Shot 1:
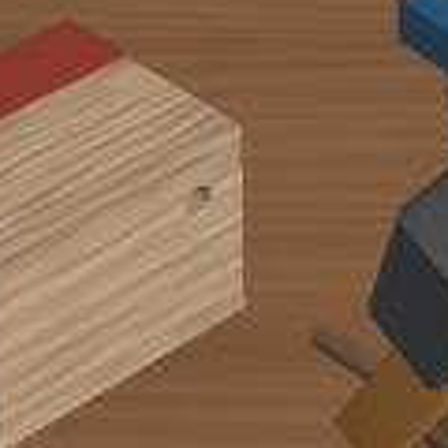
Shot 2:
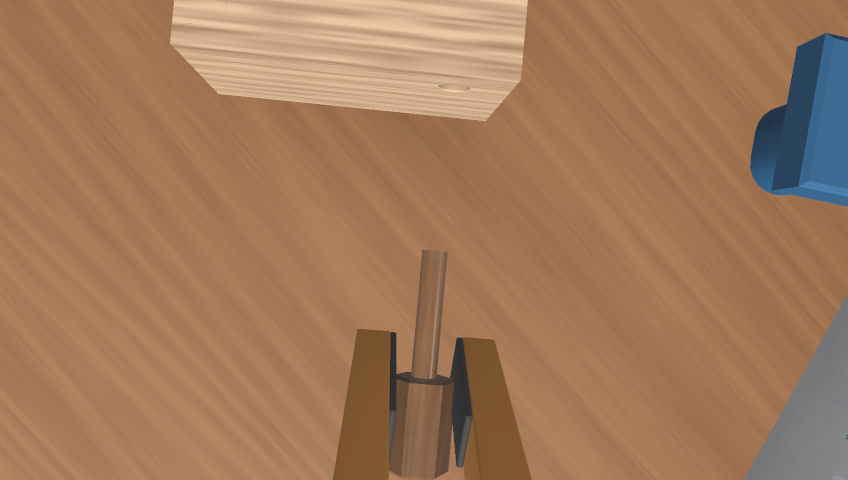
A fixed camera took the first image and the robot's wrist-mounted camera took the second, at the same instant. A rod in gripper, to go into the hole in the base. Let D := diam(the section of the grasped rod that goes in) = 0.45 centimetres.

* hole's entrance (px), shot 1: [199, 201]
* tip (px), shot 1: [320, 334]
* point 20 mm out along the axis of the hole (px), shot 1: [291, 258]
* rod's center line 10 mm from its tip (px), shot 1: [367, 364]
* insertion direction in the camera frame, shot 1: [-0.73, -0.47, 0.49]
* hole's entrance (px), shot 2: [454, 88]
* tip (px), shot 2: [434, 250]
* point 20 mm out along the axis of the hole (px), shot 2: [443, 211]
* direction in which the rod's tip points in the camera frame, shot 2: [0.09, -1.00, 0.02]
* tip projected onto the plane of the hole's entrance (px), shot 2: [448, 101]
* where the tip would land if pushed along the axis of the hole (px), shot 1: [201, 258]
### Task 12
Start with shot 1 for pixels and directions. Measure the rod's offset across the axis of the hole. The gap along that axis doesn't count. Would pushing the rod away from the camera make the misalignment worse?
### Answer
Yes
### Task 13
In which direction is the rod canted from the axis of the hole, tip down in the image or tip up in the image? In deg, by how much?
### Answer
0°
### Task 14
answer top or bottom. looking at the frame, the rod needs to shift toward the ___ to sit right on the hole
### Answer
top
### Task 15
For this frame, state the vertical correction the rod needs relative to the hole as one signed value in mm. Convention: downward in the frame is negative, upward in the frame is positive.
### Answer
+7.2 mm
